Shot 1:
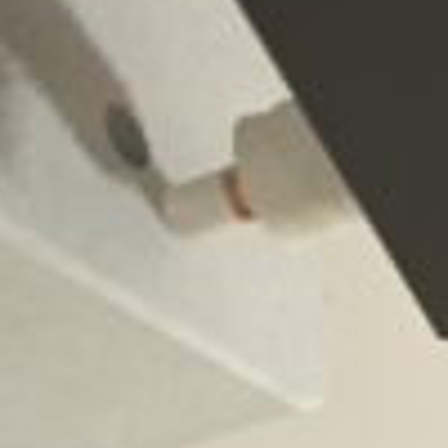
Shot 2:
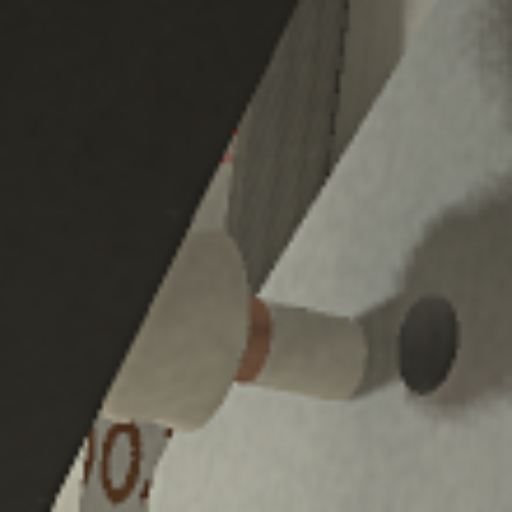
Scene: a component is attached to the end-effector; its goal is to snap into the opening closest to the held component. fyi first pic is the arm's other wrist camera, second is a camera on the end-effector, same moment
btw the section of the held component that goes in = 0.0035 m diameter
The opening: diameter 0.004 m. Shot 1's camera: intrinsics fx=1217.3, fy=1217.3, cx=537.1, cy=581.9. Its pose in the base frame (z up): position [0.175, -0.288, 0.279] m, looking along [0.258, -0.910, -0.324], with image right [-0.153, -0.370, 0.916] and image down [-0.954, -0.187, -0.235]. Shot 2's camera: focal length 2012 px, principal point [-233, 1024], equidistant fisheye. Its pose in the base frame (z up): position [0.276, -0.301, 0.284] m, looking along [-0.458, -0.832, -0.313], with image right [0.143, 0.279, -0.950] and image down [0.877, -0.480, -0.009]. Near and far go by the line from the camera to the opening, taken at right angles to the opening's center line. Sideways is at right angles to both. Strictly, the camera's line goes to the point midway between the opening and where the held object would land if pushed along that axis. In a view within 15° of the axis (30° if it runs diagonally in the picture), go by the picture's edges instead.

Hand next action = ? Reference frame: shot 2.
Swing the component's tail end 2 degrees toward the camera, pivoting on its tip. Shift the component 1.3 mm up in the image and 5.2 mm toward the camera. Then push it straight in.
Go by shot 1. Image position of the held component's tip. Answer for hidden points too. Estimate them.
[179, 215]
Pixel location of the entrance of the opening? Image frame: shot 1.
[127, 136]
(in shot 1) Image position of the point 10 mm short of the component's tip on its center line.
[316, 166]
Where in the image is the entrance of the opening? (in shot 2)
[427, 343]
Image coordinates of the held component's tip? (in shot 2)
[344, 360]
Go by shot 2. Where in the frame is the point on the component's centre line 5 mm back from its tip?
[237, 338]
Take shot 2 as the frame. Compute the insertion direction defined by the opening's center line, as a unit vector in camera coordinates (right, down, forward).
[0.95, 0.01, 0.31]
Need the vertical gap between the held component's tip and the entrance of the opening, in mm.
0.2 mm
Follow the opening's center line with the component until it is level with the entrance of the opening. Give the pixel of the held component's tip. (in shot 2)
[348, 361]
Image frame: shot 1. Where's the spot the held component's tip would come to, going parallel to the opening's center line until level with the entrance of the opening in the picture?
[176, 216]
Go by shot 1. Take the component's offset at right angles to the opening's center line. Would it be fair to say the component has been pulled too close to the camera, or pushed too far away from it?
pushed
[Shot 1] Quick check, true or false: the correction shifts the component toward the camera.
True
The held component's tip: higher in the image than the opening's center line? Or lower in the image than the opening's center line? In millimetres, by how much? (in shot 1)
lower, 5.3 mm
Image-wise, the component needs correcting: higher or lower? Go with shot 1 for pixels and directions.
Higher
